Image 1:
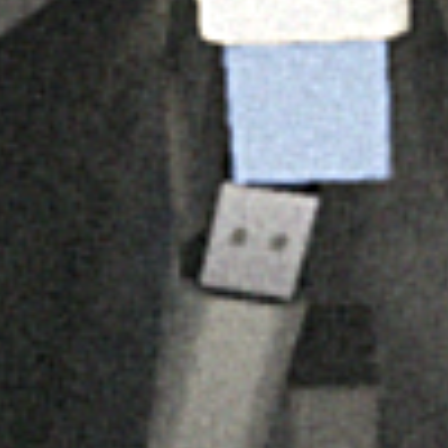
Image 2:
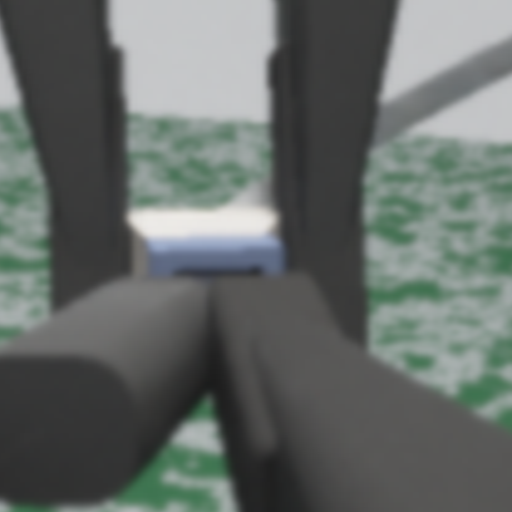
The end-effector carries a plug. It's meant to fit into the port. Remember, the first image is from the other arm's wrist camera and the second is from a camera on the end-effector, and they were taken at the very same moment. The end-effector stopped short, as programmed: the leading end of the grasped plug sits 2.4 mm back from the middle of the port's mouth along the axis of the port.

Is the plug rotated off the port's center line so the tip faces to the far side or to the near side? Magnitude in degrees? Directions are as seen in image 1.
0 deg
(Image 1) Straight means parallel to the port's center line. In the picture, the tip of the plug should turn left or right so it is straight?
left
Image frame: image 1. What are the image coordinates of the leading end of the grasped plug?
x=271, y=162
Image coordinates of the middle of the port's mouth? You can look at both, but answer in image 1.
x=309, y=139
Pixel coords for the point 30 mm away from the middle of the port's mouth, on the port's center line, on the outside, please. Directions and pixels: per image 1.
x=319, y=385
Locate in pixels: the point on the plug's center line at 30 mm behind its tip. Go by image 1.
x=211, y=399
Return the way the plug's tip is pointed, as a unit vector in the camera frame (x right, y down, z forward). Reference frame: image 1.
[0.21, -0.88, -0.41]
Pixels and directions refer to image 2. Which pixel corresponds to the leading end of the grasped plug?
x=184, y=315
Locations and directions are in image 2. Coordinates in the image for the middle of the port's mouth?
x=218, y=309
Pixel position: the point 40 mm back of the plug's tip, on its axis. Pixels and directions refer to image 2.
x=73, y=407
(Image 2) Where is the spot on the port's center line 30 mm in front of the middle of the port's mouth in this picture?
x=254, y=370
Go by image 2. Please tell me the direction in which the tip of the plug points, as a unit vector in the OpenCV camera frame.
[0.23, -0.16, 0.96]
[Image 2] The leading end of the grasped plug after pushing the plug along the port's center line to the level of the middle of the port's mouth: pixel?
x=183, y=311
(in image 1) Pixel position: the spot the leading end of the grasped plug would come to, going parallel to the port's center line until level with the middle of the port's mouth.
x=270, y=140
